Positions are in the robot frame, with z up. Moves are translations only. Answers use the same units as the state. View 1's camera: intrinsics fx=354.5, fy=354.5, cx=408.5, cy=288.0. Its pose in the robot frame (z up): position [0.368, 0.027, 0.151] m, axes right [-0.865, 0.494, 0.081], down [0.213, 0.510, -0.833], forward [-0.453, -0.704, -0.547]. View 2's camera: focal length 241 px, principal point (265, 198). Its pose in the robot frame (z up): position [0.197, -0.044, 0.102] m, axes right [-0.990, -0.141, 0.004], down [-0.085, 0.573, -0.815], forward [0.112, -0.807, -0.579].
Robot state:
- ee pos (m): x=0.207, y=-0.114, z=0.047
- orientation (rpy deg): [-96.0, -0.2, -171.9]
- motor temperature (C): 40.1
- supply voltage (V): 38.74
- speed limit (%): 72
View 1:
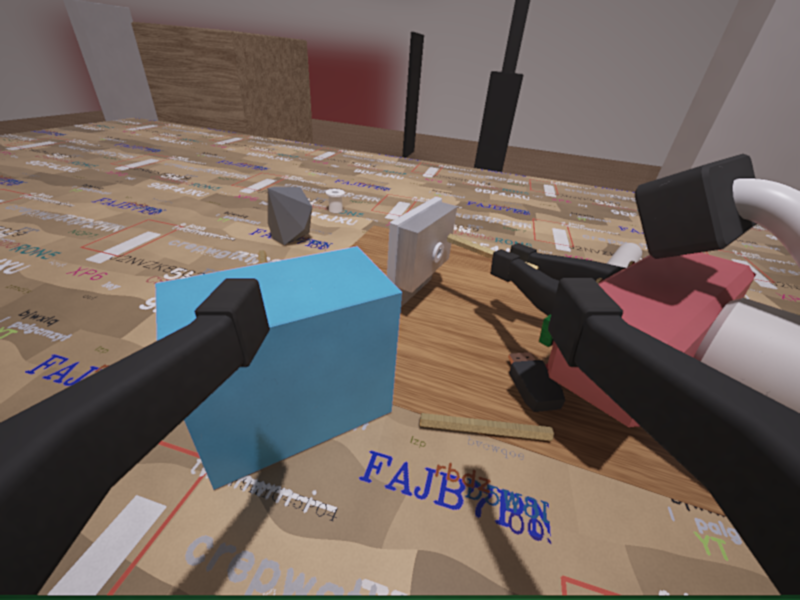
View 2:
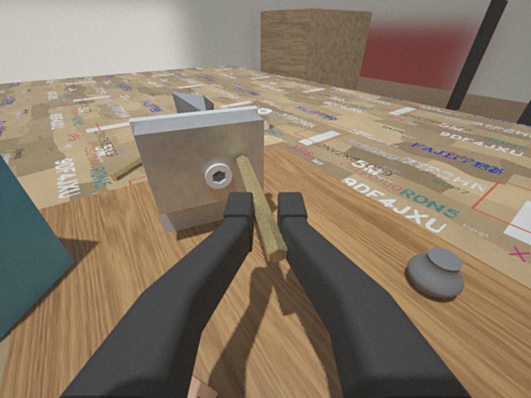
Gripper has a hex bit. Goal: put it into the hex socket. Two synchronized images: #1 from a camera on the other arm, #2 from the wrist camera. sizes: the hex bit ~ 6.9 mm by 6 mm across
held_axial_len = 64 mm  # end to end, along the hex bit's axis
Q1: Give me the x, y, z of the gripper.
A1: x=0.207, y=-0.114, z=0.047
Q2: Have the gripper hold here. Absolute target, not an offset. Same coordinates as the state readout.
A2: x=0.207, y=-0.114, z=0.047
